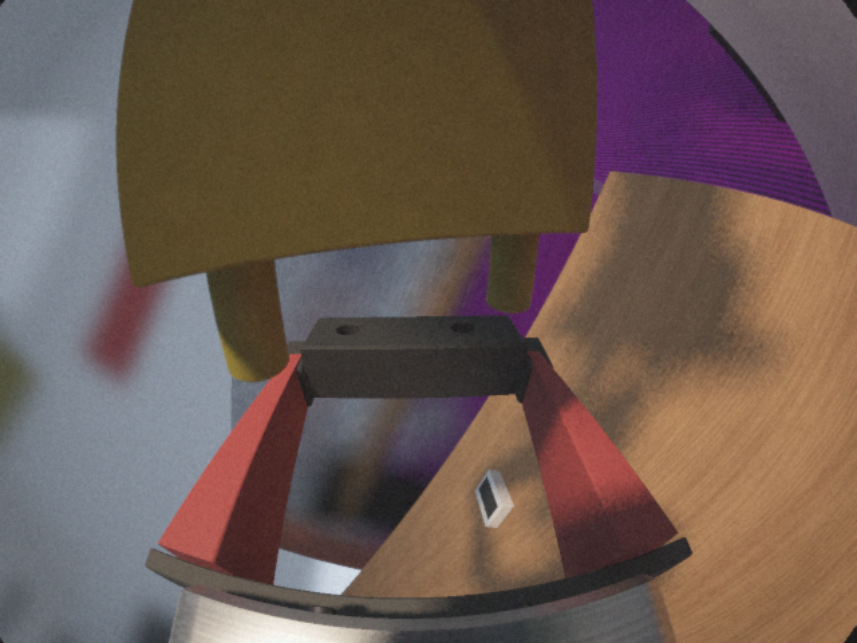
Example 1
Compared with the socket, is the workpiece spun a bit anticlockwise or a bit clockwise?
anticlockwise

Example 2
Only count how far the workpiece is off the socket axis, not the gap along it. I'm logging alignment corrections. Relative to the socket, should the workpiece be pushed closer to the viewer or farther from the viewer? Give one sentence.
It should be pushed farther from the viewer.
